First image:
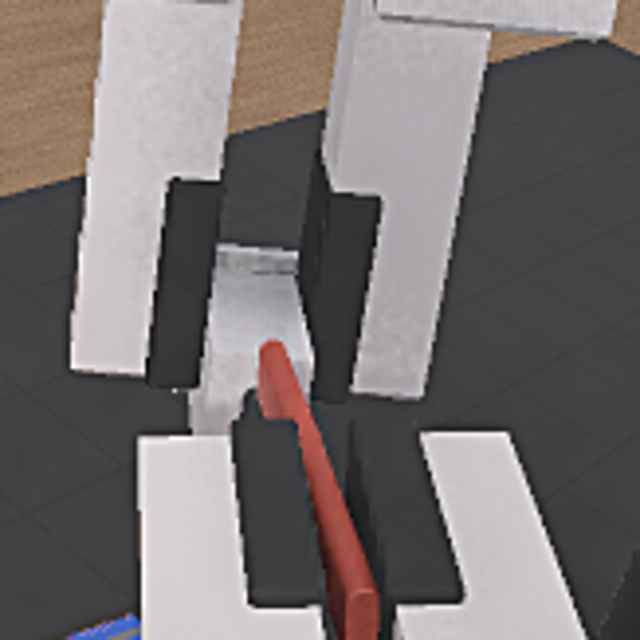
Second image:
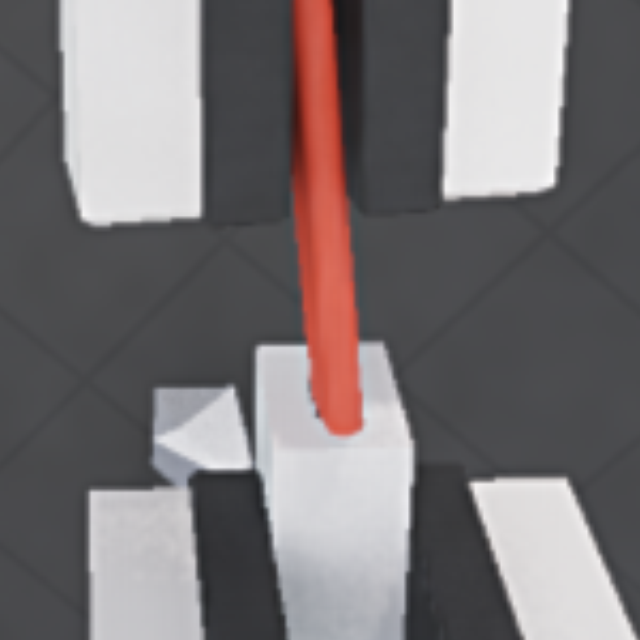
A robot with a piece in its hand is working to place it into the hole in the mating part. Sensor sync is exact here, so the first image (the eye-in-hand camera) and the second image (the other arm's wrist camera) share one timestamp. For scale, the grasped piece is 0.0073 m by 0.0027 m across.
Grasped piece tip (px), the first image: (271, 371)
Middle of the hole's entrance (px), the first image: (254, 421)
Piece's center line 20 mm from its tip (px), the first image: (312, 488)
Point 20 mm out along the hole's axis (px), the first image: (271, 535)
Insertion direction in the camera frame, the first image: [-0.02, -0.33, 0.94]
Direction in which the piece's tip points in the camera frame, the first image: [-0.11, -0.35, 0.93]
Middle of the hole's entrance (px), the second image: (330, 394)
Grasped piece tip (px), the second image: (337, 411)
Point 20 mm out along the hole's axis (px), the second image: (337, 158)
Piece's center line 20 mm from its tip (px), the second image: (316, 162)
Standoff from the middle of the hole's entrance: 3 mm
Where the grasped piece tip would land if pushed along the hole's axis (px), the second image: (336, 449)
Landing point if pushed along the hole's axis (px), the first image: (268, 355)
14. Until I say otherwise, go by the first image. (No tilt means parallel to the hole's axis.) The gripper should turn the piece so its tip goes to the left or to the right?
So the tip goes to the right.
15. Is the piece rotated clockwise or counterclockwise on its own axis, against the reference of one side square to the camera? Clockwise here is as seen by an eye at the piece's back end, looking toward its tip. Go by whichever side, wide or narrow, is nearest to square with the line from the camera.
Clockwise
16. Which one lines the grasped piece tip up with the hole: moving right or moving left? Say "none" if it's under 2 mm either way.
Left
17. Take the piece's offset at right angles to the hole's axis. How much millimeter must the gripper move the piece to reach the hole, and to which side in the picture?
2 mm to the left
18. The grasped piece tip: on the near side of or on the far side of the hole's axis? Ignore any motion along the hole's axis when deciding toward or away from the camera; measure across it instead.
Near side
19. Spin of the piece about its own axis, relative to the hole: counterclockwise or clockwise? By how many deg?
6° counterclockwise
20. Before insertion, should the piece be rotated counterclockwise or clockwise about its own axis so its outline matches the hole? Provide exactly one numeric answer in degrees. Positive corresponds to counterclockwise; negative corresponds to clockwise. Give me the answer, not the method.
-6
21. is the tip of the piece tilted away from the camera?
no
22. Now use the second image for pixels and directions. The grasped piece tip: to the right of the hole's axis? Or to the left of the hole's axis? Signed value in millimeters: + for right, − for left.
1
